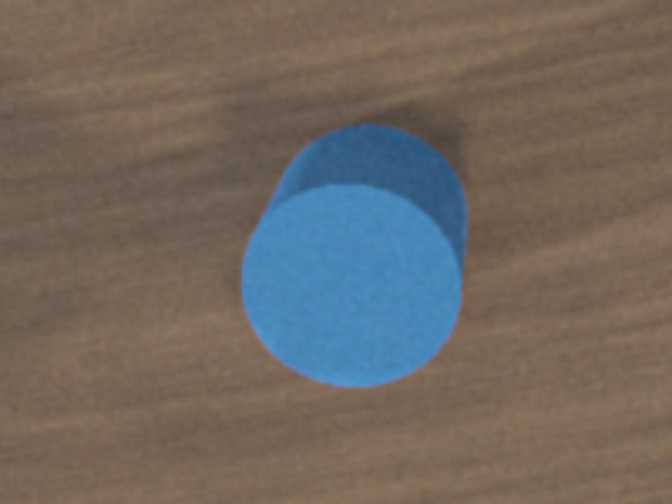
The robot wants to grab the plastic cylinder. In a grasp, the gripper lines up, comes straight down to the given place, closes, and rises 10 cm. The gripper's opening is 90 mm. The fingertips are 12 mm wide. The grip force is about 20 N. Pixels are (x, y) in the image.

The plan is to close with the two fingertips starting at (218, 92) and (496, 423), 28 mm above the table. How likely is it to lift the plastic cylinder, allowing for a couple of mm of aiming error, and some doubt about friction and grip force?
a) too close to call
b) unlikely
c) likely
c
